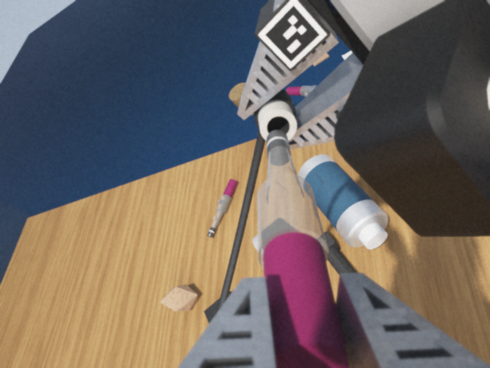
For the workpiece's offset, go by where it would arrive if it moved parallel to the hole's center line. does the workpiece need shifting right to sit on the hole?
yes
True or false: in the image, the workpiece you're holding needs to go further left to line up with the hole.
False
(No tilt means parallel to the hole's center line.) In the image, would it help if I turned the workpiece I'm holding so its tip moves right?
No
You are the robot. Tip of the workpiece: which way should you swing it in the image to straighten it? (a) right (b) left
b
